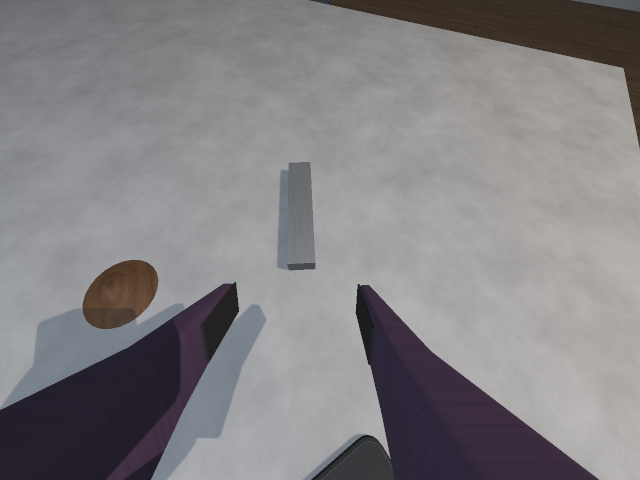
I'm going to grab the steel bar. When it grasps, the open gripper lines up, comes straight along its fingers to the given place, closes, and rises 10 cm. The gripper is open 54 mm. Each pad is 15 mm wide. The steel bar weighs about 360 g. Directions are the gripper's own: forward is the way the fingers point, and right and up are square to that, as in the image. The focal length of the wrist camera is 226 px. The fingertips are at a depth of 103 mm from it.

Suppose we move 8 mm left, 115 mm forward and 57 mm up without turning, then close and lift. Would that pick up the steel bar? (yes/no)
no
